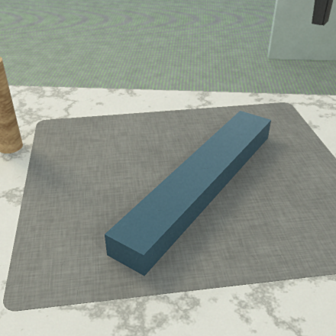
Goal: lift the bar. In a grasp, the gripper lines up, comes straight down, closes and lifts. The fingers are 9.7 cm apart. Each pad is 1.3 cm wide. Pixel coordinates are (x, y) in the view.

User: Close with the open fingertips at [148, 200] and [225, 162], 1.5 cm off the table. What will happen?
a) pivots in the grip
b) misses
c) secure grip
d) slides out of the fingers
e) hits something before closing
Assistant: e
